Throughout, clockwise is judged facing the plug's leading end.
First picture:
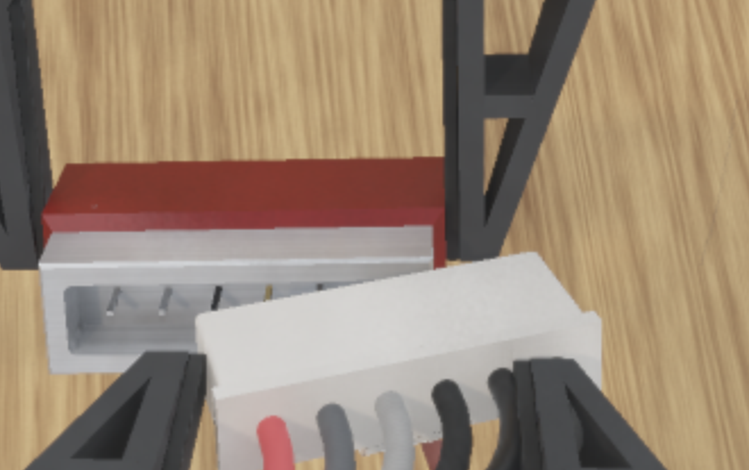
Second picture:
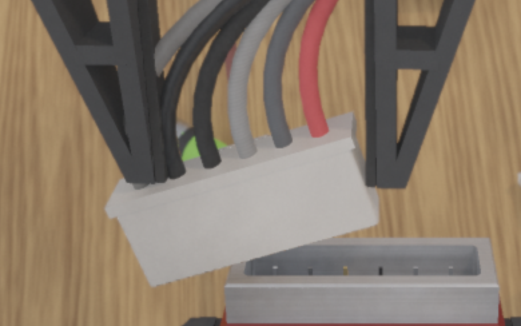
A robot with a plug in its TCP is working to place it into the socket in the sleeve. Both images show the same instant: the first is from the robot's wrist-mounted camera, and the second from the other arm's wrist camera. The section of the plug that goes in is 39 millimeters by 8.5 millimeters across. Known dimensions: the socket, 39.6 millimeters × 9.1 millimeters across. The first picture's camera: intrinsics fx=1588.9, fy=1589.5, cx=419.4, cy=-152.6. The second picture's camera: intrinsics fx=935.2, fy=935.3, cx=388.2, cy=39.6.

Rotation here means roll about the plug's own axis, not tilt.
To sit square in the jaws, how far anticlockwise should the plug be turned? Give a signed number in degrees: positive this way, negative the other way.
+3
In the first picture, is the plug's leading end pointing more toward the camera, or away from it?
away
